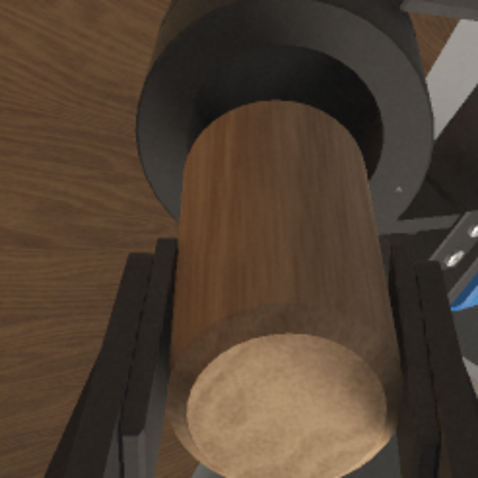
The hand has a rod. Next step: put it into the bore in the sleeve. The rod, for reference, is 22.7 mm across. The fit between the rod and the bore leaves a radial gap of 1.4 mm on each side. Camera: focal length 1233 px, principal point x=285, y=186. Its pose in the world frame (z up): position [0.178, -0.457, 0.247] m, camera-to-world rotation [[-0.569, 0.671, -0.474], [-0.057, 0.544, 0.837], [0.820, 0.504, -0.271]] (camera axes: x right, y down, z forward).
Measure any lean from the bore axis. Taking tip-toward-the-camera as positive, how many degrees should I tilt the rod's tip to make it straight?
-2 degrees
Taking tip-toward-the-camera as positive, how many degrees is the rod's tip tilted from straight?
2 degrees
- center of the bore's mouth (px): x=284, y=138
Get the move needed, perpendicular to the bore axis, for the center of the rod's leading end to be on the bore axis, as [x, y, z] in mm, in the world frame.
[-1.5, -1.9, 0.3]
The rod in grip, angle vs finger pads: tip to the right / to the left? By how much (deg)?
3 degrees left
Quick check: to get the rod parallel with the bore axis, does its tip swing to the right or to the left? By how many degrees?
3 degrees right
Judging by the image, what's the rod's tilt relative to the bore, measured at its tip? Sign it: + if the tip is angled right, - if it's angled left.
-3°
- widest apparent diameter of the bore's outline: 197 px
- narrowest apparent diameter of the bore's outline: 178 px
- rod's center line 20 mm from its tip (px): x=279, y=263
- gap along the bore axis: 6 mm
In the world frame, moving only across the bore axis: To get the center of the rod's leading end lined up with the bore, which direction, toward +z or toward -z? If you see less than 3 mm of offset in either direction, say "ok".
ok
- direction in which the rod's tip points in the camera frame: [-0.03, -0.50, 0.86]
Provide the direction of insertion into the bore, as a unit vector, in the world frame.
[-0.74, 0.49, -0.46]
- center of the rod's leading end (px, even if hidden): x=274, y=174
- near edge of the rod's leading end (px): x=277, y=107
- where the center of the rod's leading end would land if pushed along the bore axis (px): x=275, y=152
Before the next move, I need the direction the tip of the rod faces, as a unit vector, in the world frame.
[-0.73, 0.45, -0.52]
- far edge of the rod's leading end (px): x=272, y=237
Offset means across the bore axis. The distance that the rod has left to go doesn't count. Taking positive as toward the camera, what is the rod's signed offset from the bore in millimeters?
-2 mm
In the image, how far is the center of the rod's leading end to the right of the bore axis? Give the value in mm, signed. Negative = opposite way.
-1
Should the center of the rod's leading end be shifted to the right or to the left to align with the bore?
right
